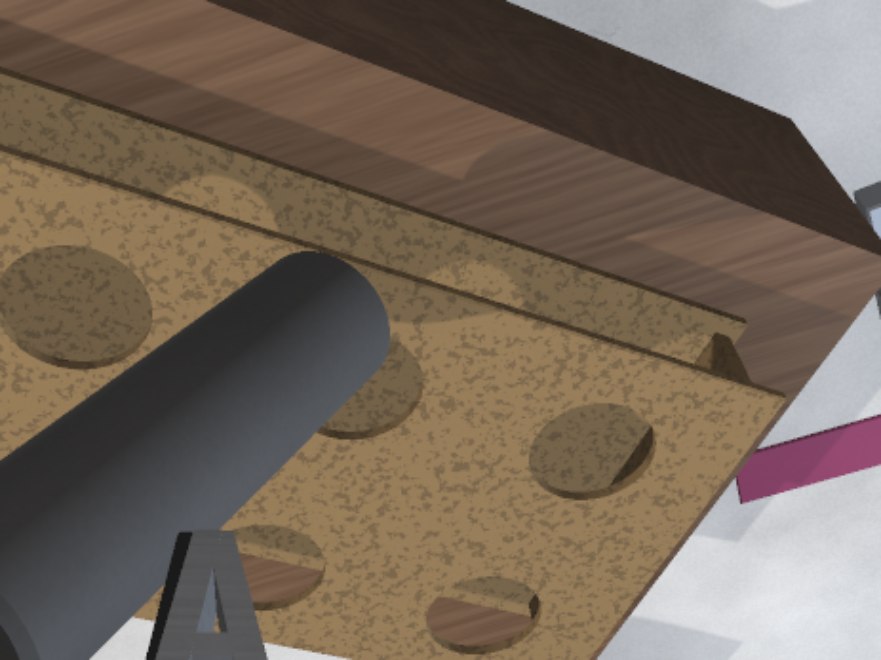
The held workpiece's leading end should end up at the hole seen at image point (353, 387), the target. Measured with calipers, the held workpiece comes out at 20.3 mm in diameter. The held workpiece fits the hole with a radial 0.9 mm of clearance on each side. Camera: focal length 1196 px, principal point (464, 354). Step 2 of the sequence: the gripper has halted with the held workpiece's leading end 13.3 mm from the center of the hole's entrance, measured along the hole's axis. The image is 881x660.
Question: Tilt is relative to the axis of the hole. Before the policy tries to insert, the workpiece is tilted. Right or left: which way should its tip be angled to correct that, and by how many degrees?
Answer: Left, 29 degrees
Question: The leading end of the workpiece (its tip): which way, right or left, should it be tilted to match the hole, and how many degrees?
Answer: Left, 29°
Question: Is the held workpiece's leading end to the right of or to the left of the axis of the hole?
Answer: left
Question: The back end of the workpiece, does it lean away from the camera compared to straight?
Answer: No
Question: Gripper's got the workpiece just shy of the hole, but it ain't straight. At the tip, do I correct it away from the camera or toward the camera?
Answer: Toward
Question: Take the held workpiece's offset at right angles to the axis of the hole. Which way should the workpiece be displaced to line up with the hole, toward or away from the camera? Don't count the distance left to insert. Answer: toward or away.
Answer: away
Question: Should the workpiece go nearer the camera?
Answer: No
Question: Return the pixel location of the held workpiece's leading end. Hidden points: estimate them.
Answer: (326, 317)
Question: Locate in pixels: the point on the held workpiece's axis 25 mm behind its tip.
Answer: (228, 401)
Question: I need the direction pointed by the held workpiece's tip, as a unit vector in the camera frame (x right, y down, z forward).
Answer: [0.38, -0.43, 0.82]
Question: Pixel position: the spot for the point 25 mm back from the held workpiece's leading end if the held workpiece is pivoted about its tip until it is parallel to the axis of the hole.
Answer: (332, 437)
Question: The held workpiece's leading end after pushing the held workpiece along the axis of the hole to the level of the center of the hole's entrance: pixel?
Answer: (324, 264)
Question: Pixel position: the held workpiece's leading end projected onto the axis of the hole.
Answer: (358, 442)
